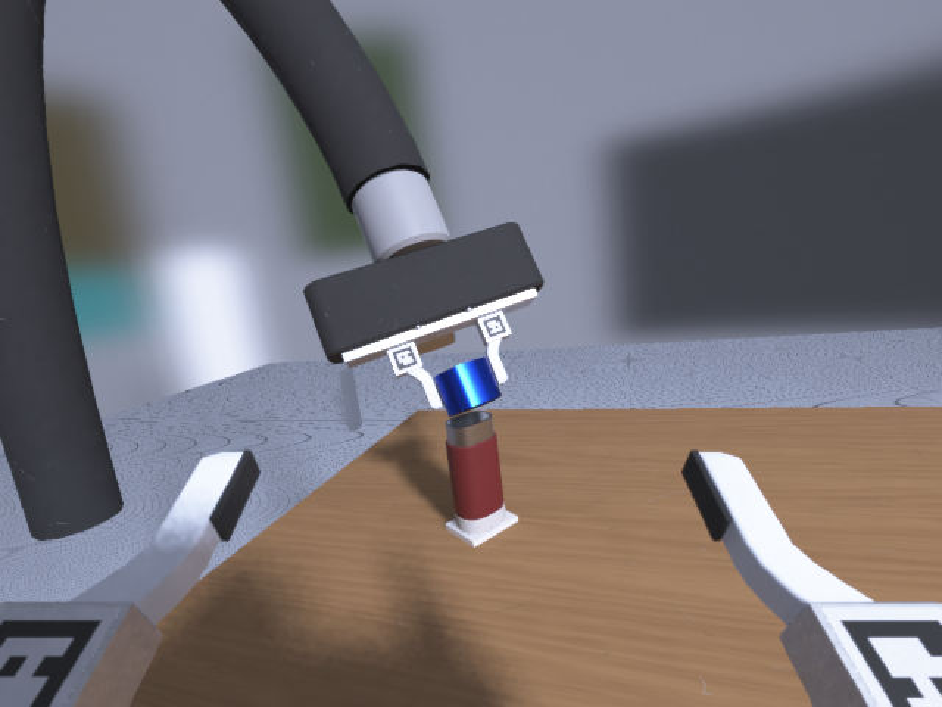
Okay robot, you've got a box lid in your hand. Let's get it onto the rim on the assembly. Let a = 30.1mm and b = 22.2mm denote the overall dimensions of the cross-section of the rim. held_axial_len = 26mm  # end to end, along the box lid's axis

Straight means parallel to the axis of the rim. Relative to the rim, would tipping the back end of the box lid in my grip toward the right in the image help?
Yes

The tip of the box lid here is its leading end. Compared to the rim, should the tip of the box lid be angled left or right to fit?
Left.

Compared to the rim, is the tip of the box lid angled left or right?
Right.

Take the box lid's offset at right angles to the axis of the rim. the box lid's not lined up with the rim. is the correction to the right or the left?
to the left

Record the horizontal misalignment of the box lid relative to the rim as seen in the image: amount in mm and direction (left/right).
5 mm right

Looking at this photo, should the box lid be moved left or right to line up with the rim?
It should be moved left.

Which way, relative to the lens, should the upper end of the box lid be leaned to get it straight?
Toward the lens

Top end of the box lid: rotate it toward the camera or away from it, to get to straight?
Toward

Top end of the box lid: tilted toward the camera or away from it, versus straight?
Away
